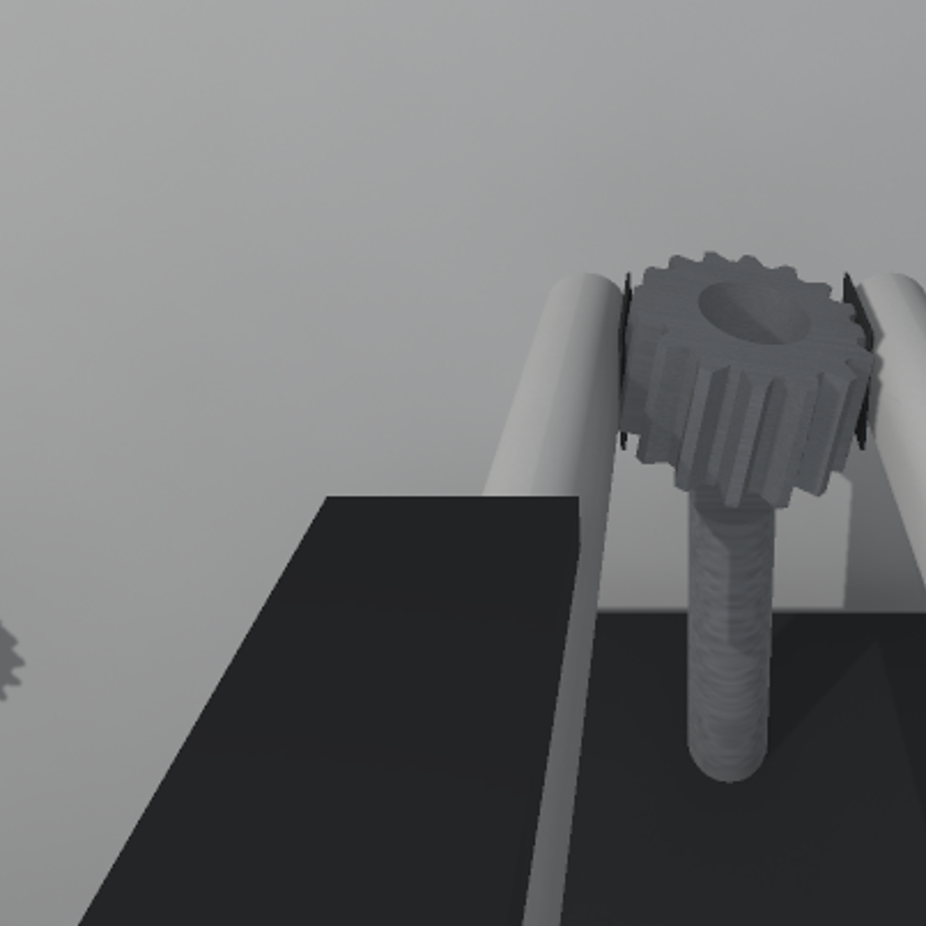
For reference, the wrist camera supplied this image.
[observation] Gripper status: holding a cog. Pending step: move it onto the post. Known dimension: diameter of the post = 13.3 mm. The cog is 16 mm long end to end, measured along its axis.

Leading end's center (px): (729, 417)
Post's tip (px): (732, 490)
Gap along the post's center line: 19 mm
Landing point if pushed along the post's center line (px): (727, 533)

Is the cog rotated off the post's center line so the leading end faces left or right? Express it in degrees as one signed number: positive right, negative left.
-10

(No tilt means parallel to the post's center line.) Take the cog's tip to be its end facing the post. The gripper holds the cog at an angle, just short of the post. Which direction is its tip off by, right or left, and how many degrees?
Left, 10 degrees

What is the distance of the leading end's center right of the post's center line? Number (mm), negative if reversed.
-1

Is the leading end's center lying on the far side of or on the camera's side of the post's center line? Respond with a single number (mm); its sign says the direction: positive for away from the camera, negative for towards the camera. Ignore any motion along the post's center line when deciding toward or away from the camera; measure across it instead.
-8
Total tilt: 10°
